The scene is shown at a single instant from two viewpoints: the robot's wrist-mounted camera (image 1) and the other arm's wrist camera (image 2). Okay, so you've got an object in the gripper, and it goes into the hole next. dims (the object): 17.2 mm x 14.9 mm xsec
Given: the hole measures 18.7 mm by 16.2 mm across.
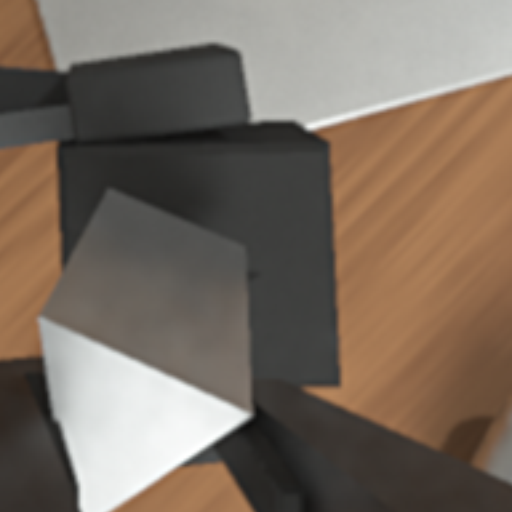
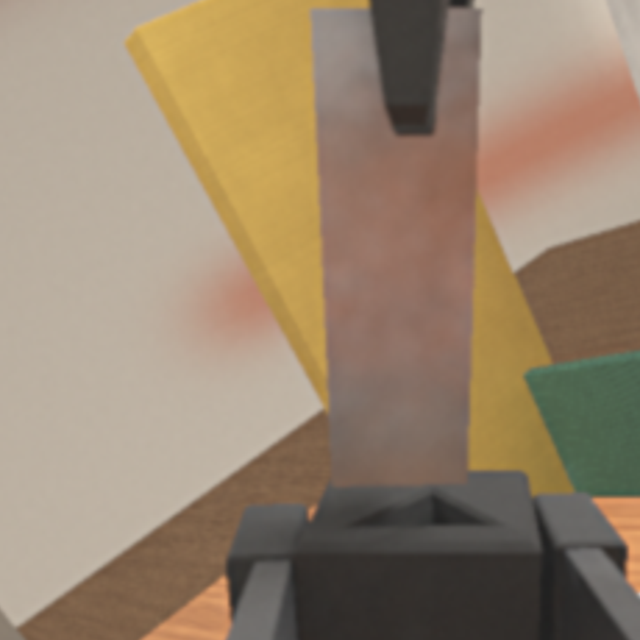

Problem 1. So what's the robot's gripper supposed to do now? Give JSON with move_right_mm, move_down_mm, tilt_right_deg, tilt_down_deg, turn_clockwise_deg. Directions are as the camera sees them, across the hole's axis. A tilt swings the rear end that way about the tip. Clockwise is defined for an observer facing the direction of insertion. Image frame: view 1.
{"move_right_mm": 0.4, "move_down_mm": 3.7, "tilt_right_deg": 7, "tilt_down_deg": -2, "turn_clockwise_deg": 6}
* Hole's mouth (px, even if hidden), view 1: (161, 274)
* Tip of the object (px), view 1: (160, 254)
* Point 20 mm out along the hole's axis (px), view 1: (171, 318)
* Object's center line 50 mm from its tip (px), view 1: (120, 415)
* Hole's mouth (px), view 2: (428, 511)
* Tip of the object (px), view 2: (398, 470)
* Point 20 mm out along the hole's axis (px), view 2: (425, 358)
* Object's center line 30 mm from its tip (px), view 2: (396, 227)
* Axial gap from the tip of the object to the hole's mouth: 5.8 mm
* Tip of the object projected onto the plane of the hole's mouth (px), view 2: (399, 512)
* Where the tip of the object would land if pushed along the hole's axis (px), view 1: (158, 244)
